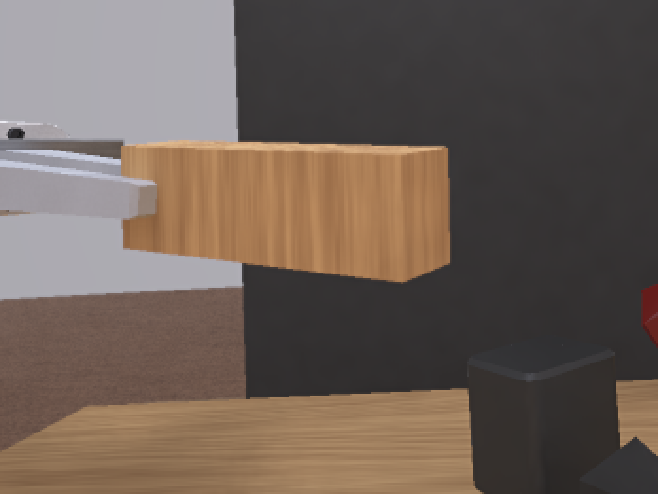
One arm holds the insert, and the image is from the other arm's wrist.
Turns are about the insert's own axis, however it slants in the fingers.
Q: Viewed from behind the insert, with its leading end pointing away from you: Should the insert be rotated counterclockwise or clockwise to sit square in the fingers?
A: counterclockwise
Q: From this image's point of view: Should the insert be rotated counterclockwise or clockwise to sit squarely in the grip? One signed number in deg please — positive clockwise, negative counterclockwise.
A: 4
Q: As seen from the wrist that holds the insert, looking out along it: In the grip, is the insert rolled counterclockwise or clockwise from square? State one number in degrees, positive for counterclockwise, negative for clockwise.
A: -4
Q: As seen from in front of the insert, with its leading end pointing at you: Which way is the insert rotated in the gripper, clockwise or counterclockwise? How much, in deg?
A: counterclockwise, 4°
